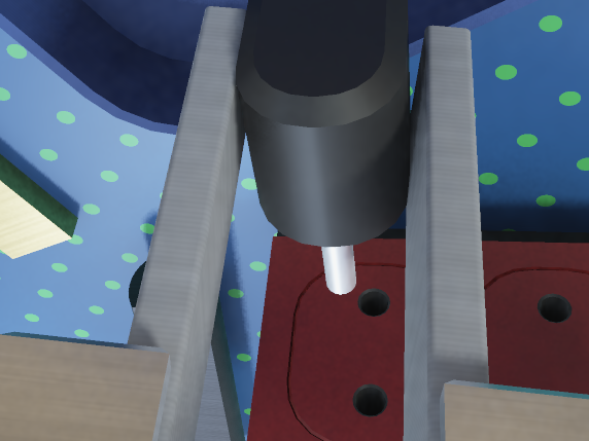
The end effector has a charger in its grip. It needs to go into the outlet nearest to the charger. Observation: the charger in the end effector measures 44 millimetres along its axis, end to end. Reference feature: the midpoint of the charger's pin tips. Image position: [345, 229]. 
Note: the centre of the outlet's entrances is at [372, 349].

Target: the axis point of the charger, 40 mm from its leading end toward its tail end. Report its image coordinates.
[324, 37]

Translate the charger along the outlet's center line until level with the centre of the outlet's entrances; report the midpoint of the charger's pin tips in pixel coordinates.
[357, 349]

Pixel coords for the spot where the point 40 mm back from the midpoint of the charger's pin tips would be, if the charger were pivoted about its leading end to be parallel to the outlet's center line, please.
[325, 37]

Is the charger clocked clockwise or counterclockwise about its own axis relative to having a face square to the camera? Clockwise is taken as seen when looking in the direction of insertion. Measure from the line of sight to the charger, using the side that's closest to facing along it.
Clockwise

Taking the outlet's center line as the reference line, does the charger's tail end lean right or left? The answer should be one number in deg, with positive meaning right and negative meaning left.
0

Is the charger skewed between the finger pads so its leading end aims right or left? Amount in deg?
Right, 8°
